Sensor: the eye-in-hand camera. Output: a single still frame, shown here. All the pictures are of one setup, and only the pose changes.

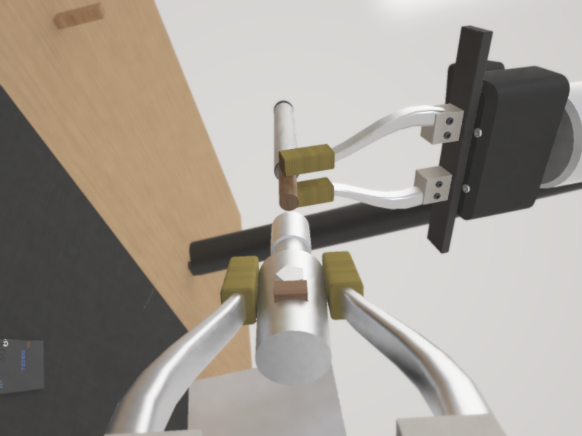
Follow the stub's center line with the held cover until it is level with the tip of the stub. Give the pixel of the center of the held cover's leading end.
(288, 193)
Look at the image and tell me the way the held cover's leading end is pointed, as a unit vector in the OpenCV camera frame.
[-0.01, -0.48, 0.87]

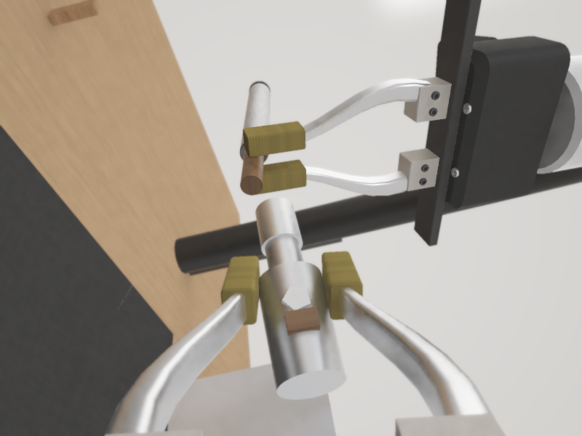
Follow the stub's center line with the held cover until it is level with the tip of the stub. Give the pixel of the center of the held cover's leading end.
(274, 194)
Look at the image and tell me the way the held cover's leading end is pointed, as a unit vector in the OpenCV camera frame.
[-0.18, -0.73, 0.65]

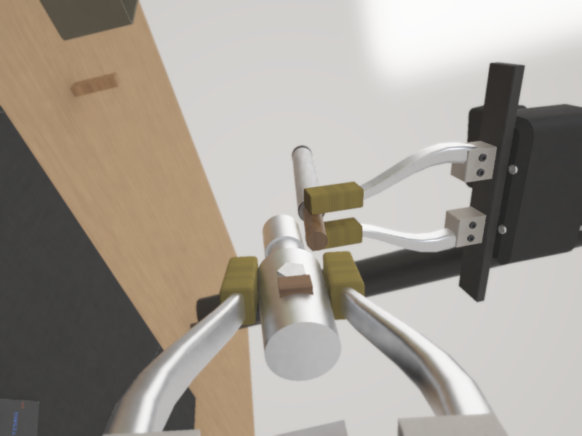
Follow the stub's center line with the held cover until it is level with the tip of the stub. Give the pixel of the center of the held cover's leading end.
(280, 224)
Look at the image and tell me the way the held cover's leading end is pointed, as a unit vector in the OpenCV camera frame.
[-0.11, -0.43, 0.89]

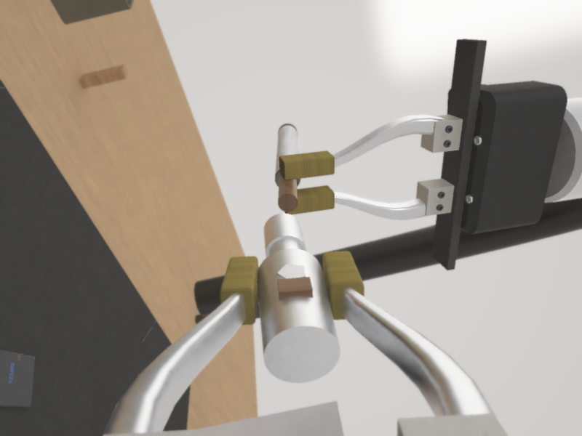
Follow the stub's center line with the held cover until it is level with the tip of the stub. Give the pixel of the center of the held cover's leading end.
(282, 203)
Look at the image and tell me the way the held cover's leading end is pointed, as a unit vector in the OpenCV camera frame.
[-0.09, -0.46, 0.88]

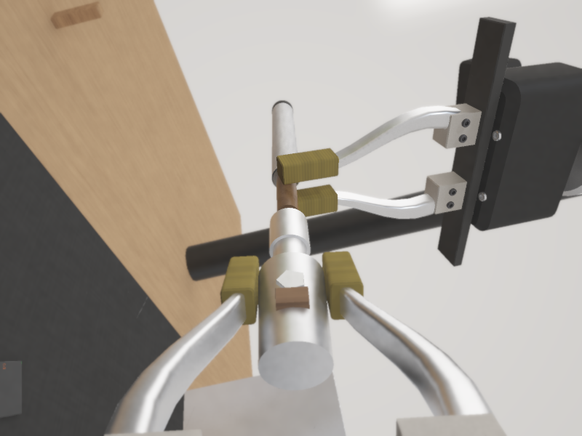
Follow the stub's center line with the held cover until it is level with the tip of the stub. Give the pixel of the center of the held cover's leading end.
(287, 214)
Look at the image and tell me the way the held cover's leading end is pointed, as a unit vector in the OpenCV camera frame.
[-0.03, -0.55, 0.84]

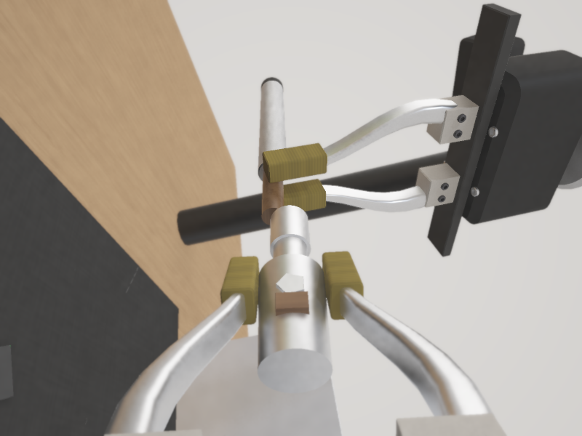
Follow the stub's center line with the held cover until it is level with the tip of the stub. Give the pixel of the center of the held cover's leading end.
(289, 217)
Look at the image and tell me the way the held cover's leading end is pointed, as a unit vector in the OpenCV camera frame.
[-0.03, -0.59, 0.81]

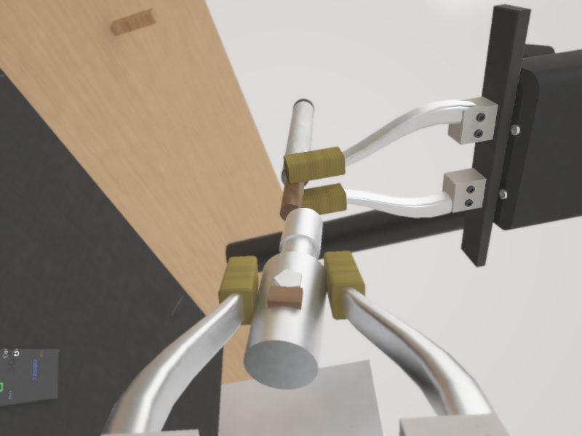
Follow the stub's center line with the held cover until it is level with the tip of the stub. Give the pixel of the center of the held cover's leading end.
(304, 213)
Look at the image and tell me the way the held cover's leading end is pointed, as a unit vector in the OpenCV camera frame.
[0.12, -0.54, 0.83]

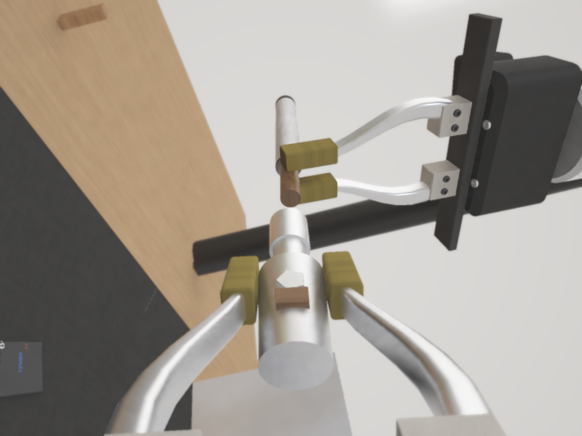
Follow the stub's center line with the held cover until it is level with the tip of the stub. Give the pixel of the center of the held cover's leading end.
(287, 195)
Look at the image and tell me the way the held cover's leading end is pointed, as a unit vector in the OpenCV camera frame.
[-0.03, -0.55, 0.84]
